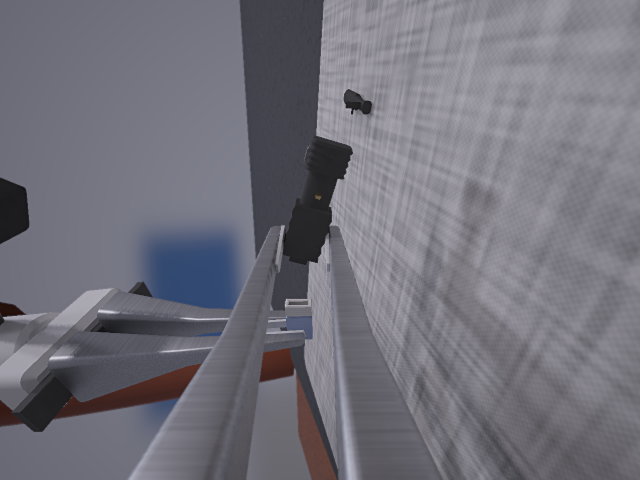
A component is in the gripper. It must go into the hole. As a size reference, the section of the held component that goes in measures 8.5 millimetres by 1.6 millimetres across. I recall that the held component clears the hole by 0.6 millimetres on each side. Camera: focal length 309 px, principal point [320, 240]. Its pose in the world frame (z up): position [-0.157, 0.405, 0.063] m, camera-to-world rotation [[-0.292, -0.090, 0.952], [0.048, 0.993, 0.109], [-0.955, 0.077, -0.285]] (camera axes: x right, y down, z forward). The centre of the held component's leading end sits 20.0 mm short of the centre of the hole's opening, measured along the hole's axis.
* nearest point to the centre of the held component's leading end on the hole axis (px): [296, 269]

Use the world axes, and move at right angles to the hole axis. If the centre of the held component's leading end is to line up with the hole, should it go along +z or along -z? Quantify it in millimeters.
2 mm +z

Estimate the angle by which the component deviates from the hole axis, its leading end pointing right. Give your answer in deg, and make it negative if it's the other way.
-16.9

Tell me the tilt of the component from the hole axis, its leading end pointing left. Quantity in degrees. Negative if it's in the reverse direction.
+16.9
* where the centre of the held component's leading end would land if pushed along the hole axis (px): [299, 294]

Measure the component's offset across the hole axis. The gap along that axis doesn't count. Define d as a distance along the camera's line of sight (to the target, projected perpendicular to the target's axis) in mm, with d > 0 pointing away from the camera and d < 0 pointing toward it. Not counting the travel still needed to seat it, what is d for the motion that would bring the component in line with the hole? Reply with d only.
-6
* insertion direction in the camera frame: [0.01, 0.87, 0.49]

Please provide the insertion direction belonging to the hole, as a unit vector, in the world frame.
[0.39, 0.92, -0.09]

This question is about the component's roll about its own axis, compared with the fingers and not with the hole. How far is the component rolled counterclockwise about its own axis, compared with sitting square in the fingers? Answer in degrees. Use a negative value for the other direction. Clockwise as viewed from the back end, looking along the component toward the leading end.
+0.3
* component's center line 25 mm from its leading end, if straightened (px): [294, 214]

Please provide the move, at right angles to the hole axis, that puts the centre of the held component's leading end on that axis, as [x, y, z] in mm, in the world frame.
[-5.0, 2.3, 1.7]
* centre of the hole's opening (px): [298, 302]

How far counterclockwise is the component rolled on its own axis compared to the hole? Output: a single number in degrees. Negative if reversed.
0.0
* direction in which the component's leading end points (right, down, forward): [-0.28, 0.86, 0.44]
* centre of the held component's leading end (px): [297, 262]
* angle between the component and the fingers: 98.1°
